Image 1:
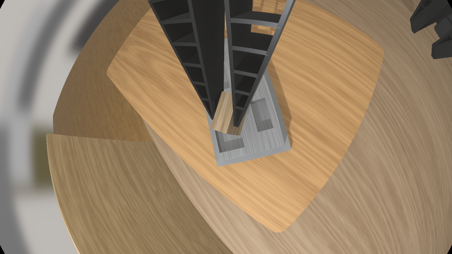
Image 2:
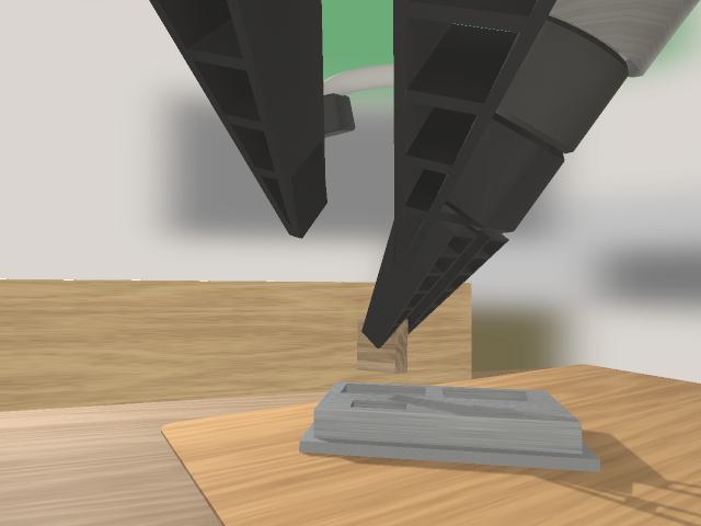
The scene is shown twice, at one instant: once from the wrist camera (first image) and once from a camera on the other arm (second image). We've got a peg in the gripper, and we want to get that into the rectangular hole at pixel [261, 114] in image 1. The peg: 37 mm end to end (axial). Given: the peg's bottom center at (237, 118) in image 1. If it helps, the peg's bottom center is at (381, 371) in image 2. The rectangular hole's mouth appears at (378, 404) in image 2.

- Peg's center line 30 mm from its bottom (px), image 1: (226, 113)
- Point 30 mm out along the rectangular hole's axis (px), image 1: (259, 108)
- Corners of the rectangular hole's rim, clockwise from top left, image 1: (249, 101), (264, 97), (273, 127), (257, 132)
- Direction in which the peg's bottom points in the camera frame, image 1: [0.38, 0.09, 0.92]
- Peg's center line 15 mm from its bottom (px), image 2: (381, 349)
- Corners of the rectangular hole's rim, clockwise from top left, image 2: (353, 399), (406, 402), (406, 409), (349, 406)
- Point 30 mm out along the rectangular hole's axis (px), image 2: (379, 358)
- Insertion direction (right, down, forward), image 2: [-0.01, 1.00, -0.03]
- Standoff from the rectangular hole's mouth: 17.2 mm
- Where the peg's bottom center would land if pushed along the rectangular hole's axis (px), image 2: (381, 395)
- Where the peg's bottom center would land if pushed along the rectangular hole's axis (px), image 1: (241, 120)

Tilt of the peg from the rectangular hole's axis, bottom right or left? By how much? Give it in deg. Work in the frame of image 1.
Right, 5.5°

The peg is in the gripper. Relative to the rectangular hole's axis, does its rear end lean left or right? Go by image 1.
Left

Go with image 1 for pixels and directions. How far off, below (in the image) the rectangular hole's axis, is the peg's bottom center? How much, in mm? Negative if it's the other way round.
6.0

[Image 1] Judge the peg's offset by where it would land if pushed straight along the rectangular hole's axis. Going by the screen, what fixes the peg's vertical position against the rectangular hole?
Bring it higher

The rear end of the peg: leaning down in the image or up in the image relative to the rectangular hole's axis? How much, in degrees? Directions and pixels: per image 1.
Down, 1.0°

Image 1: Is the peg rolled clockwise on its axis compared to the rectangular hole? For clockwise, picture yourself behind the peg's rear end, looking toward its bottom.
Yes

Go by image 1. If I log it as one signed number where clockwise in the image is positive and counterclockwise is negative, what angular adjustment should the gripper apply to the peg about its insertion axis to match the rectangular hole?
-31.3°

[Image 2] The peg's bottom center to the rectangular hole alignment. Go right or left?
Left

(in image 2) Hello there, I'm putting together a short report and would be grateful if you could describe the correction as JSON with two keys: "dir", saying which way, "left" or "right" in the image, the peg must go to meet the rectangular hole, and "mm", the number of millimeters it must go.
{"dir": "left", "mm": 1.6}
